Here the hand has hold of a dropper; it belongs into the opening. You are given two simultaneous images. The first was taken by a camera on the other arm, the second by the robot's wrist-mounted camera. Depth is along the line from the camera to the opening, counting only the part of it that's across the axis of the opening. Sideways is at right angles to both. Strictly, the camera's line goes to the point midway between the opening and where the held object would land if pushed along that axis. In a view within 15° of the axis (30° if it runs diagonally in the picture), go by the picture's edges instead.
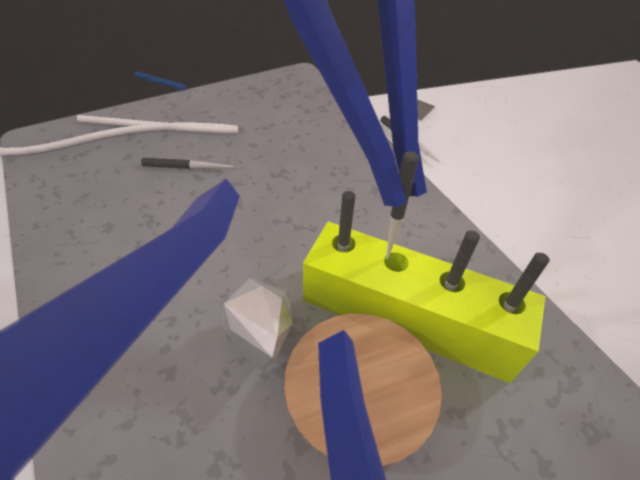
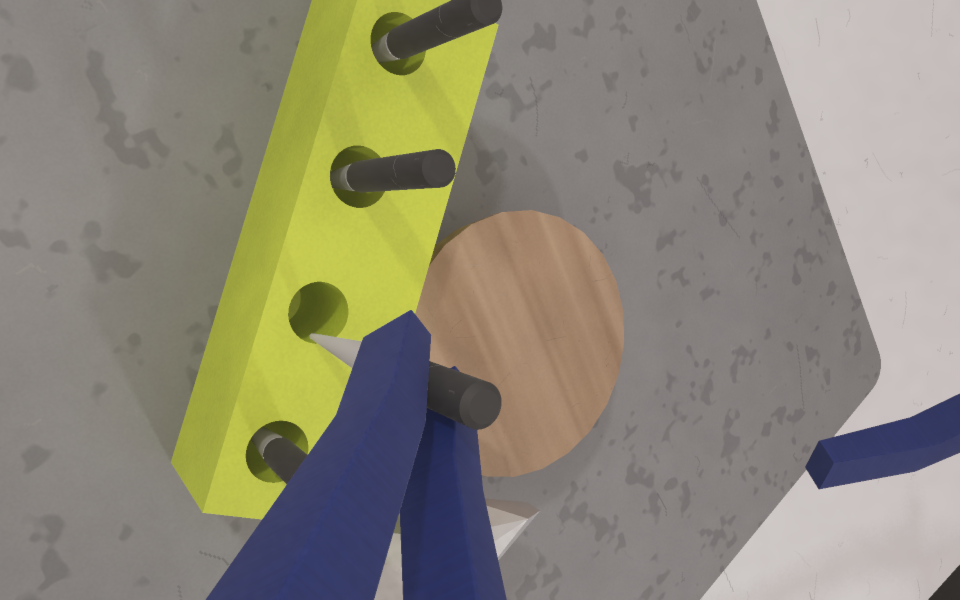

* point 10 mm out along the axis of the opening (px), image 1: (399,250)
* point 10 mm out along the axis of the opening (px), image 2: (335,318)
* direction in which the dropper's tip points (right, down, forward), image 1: [-0.03, 0.65, 0.76]
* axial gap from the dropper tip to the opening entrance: 0 mm

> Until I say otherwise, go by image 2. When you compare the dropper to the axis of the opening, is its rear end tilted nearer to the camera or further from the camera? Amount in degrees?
0 degrees

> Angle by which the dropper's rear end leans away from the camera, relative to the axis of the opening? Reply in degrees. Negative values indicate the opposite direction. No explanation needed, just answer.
0
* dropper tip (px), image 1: (387,258)

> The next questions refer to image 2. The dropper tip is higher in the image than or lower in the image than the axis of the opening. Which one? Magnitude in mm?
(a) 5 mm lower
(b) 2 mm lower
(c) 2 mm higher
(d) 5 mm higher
a

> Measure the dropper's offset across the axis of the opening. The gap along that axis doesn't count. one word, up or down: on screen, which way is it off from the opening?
down
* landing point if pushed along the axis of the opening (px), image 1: (387,258)
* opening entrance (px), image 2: (318,312)
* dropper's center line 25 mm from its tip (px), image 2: (355,354)
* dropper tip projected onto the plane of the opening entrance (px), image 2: (311,335)
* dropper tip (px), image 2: (312,336)
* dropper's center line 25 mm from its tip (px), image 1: (394,228)
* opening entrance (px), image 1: (396,261)

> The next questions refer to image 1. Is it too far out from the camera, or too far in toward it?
Too far out from the camera, 1 mm.

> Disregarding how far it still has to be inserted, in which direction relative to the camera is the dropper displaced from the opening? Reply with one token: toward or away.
away

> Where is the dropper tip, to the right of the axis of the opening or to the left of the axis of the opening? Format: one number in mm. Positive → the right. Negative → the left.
-5

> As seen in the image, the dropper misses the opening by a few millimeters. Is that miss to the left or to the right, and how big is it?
To the left, 5 mm
